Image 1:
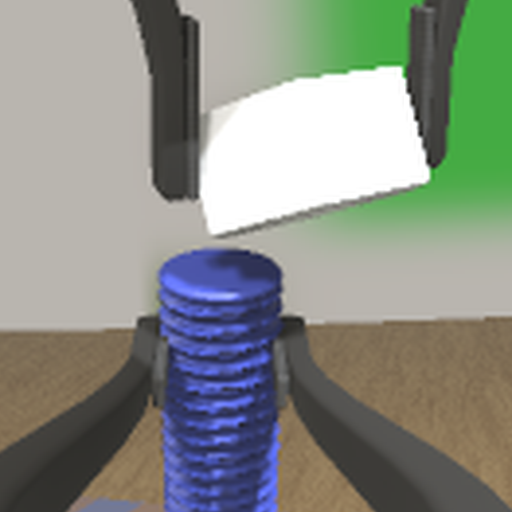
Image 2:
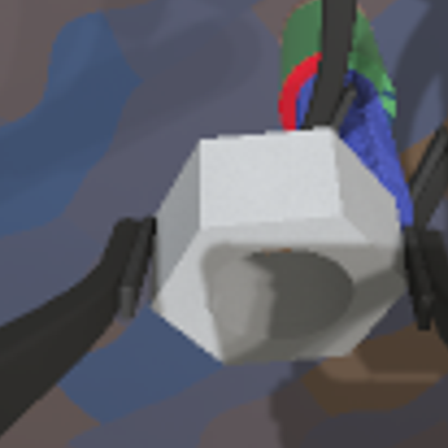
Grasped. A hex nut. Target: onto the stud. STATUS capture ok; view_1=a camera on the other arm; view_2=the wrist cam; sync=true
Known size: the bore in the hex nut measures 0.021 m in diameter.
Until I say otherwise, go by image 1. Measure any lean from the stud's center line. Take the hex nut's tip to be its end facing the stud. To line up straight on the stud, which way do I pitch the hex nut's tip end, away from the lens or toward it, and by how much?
Away from the lens, 22°

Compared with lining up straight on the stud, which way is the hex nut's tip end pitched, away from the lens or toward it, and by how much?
Toward the lens, 22°

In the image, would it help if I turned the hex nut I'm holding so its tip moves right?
No

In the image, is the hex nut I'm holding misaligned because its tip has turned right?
Yes
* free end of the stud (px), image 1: (220, 269)
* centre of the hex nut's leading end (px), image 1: (319, 212)
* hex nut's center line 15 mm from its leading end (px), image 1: (294, 116)
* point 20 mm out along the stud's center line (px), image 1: (220, 143)
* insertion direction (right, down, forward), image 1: [0.00, 0.93, 0.37]
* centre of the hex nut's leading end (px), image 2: (273, 208)
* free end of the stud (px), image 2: (355, 227)
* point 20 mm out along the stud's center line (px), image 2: (362, 278)
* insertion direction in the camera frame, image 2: [0.02, -0.27, 0.96]
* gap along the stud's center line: 9.6 mm
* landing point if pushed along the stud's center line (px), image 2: (274, 187)
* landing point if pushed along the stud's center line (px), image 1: (317, 271)

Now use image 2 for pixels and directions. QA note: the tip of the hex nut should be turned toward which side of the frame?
Right
